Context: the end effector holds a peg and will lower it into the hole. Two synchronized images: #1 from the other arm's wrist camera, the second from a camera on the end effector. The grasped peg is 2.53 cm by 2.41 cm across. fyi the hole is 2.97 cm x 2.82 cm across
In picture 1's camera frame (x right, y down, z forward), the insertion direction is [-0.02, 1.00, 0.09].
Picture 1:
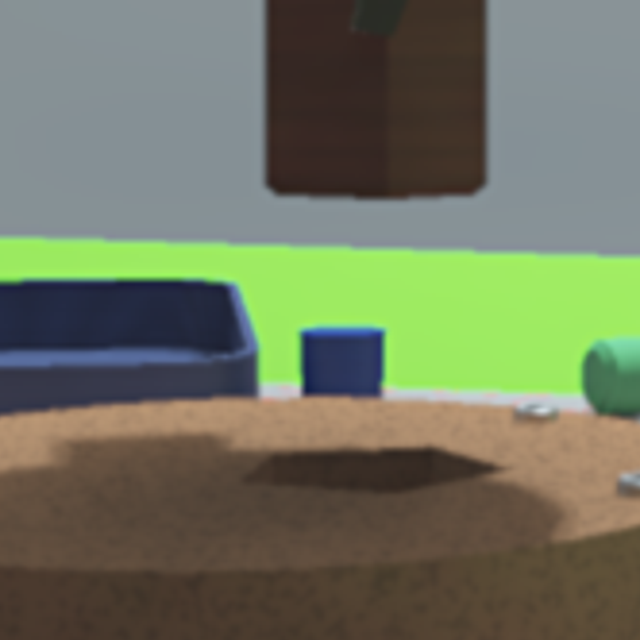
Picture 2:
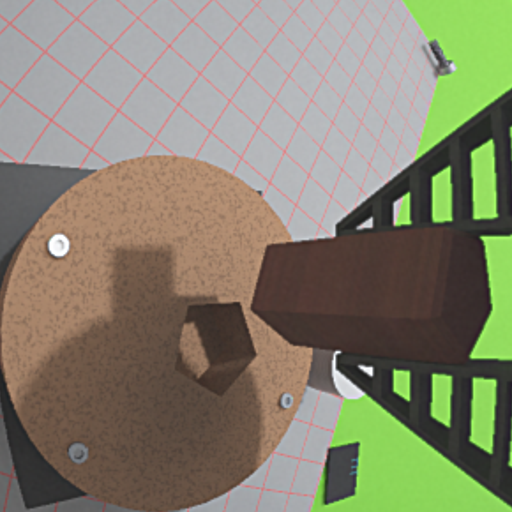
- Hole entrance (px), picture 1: (371, 468)
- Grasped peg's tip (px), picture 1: (372, 193)
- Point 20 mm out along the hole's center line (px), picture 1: (371, 289)
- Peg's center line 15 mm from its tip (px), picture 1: (372, 65)
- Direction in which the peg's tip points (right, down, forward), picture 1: [-0.02, 1.00, 0.09]
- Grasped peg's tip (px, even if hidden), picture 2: (287, 291)
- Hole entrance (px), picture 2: (217, 346)
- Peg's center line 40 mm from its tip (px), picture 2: (432, 291)
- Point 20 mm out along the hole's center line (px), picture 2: (257, 353)
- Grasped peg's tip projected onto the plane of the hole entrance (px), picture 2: (222, 290)
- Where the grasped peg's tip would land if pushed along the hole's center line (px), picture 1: (373, 443)

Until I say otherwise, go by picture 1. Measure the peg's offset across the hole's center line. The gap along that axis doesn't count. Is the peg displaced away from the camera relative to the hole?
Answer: Yes

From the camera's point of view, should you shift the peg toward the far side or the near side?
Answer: The near side

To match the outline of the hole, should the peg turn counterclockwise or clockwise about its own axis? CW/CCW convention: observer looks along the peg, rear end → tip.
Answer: Counterclockwise

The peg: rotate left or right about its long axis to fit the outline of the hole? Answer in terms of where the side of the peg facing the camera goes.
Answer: Right

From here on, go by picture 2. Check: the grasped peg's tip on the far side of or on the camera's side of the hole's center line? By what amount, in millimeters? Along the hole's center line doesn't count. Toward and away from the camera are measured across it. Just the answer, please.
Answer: Far side, 0.2 mm
